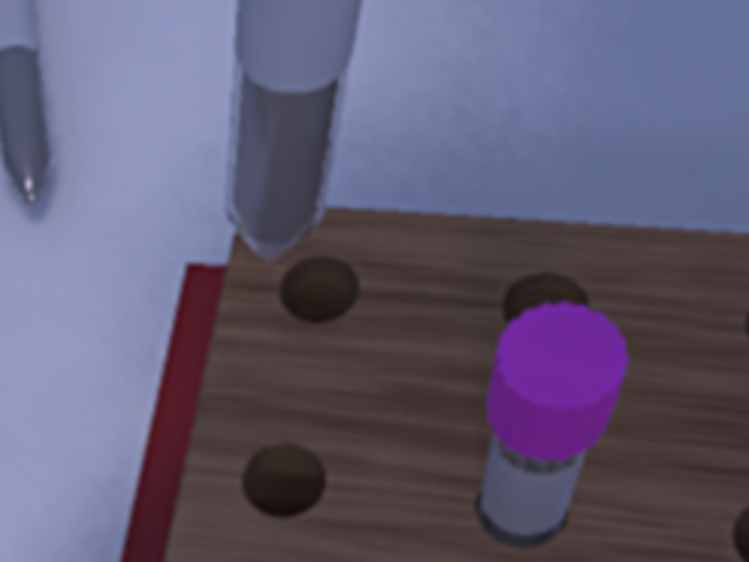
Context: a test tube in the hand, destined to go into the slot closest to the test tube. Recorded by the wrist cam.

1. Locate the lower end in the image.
[269, 250]
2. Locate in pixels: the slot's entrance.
[283, 480]
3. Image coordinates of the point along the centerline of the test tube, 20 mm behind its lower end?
[279, 160]
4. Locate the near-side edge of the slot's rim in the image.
[286, 517]
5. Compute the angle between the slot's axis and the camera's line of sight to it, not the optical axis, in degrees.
26.6
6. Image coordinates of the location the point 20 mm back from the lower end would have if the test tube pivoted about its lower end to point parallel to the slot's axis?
[261, 155]
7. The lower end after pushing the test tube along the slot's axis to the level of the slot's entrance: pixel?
[282, 430]
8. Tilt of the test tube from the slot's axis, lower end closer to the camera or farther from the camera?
farther
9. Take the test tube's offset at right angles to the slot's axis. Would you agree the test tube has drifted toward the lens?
No
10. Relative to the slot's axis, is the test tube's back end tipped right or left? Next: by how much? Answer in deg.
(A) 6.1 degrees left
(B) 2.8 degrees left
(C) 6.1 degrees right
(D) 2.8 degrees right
C
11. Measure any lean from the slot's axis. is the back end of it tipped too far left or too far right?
right
